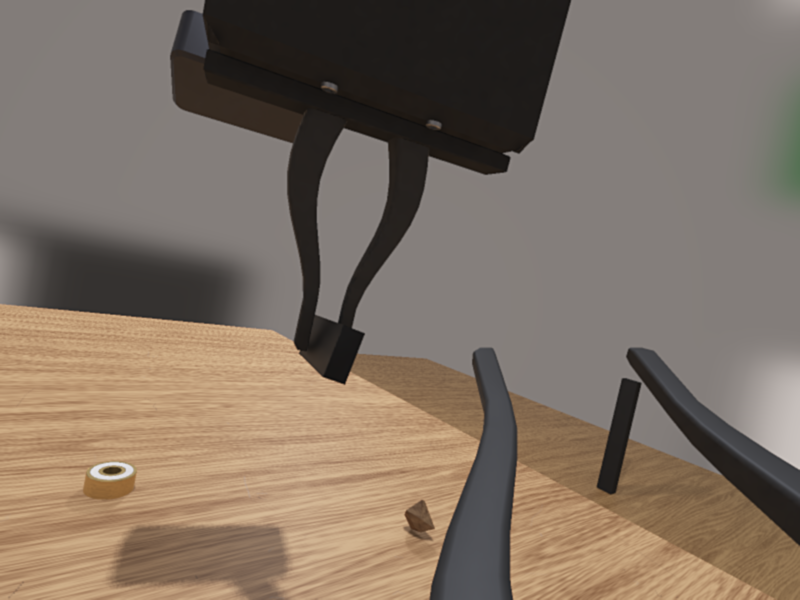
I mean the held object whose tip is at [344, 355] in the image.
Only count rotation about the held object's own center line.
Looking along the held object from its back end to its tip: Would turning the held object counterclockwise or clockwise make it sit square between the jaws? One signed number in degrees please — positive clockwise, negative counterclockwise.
11
